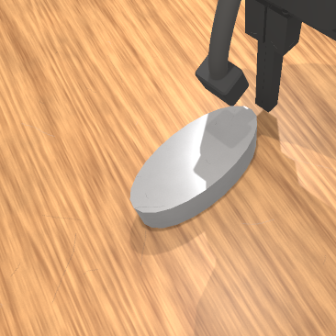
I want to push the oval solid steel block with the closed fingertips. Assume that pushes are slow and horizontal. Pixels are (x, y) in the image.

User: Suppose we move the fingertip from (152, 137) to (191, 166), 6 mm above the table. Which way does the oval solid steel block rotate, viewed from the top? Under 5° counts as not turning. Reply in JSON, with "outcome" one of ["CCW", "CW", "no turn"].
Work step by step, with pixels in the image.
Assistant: In the image, it goes mostly right.
The center of mass is at (198, 165). Projected to the push's height, it's at (200, 172).
The push's line passes through the center of mass.
Pushing right, through the center of mass, slides it with almost no turn.
Answer: {"outcome": "no turn"}
